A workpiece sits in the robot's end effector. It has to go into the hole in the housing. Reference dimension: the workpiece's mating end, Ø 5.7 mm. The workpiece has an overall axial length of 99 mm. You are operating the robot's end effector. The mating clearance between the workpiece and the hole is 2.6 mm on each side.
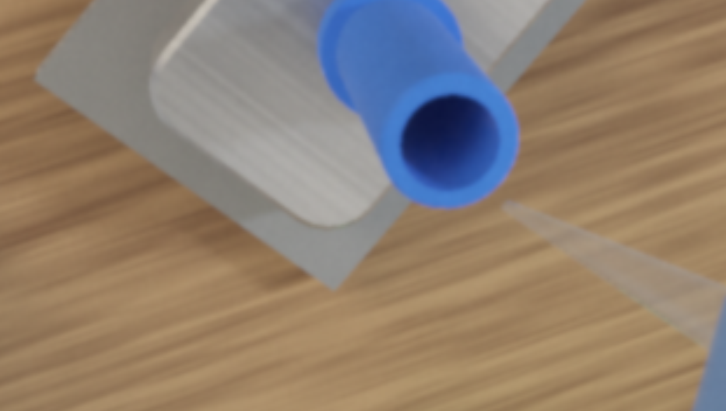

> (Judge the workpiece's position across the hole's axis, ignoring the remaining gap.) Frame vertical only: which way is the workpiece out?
Toward the bottom

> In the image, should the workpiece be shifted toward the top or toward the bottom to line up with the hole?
Toward the top

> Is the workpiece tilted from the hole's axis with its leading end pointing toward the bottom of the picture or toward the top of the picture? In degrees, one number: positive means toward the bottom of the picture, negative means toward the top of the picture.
3.0

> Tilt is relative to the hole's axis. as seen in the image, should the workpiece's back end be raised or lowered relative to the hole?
it should be lowered.

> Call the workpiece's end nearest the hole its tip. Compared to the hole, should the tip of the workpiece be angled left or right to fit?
Right.

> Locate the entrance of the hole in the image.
[450, 143]

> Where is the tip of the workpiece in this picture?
[507, 206]

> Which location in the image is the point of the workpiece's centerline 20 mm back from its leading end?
[622, 267]

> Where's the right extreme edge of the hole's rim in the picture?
[500, 139]

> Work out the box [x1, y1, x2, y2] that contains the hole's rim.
[399, 93, 500, 191]

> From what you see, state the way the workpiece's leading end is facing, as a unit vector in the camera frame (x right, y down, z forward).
[-0.50, -0.23, 0.83]

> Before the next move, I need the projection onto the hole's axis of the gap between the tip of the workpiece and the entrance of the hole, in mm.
17.4

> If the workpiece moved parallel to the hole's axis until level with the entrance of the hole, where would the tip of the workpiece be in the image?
[470, 151]

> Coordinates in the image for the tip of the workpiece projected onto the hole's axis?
[485, 197]

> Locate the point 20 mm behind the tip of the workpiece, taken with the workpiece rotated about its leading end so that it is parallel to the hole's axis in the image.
[562, 288]
